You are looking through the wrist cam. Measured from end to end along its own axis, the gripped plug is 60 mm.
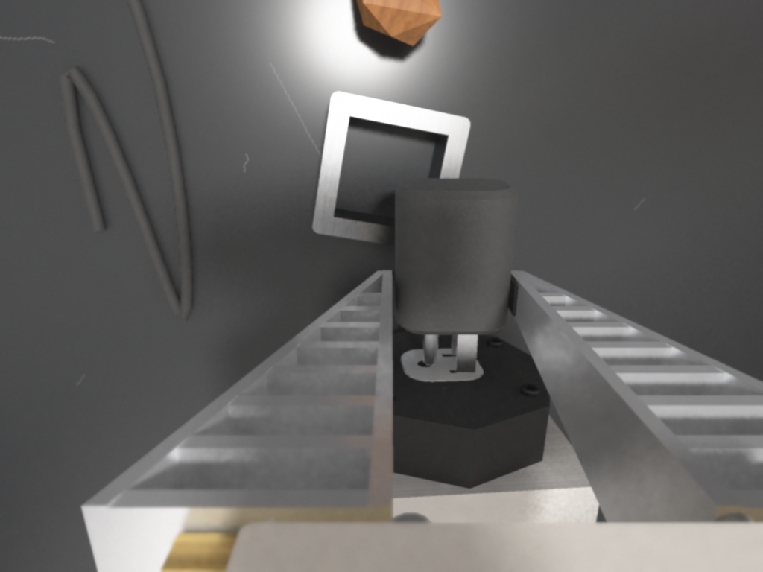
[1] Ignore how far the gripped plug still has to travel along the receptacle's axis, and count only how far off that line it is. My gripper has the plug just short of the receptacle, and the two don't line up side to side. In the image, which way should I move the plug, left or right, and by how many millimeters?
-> Left, 2.2 mm

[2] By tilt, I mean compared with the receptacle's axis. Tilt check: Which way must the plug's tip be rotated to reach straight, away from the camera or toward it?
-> The tip must be rotated 3° toward the camera.

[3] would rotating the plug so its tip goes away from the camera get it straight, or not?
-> no

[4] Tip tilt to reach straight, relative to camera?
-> 3° toward the camera.

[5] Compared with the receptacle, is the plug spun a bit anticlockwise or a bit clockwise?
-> clockwise

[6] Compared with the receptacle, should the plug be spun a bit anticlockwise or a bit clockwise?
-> anticlockwise

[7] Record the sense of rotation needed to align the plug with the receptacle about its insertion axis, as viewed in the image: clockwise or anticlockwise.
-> anticlockwise

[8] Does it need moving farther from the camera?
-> Yes.

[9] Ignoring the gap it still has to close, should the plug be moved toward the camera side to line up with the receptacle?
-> No

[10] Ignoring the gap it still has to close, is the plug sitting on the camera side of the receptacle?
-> Yes
